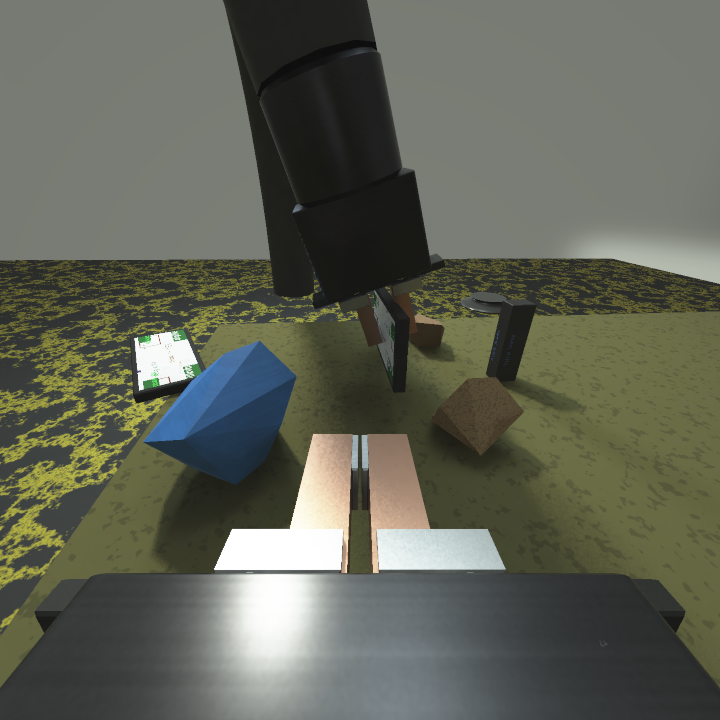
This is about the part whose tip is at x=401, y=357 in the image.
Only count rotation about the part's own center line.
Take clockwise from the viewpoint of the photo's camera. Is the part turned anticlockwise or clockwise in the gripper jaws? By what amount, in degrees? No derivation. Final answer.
18° clockwise

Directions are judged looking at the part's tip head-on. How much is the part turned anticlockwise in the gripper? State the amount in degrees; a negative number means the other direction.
-18
